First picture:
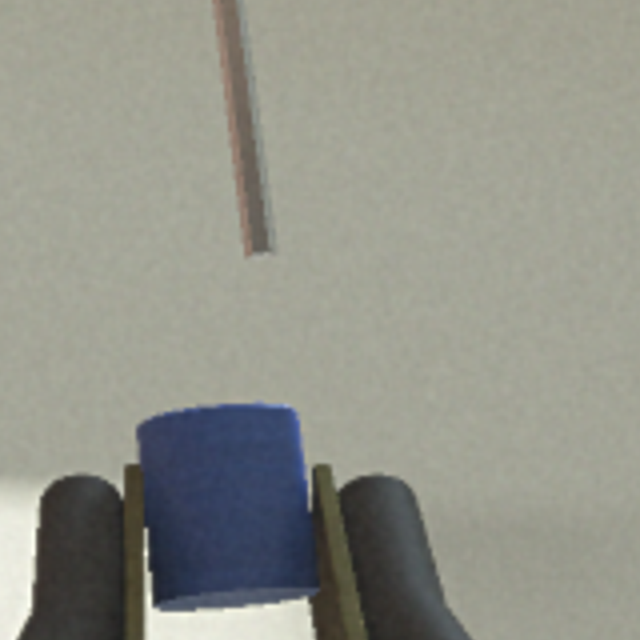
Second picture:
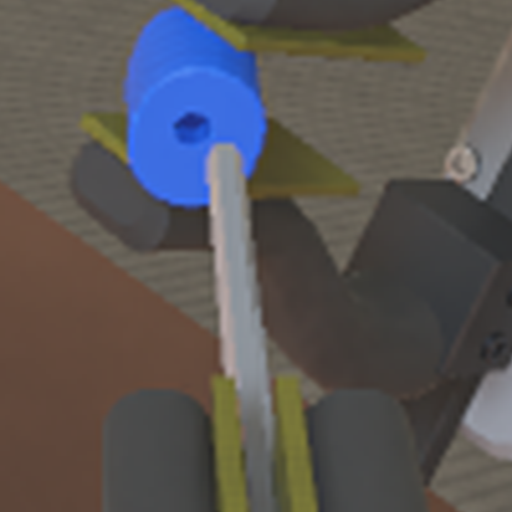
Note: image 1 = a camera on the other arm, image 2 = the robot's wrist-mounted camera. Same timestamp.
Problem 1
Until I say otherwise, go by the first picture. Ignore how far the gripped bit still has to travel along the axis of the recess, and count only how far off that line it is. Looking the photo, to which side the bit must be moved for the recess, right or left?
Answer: Left

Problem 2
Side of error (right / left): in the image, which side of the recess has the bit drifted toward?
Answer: Right
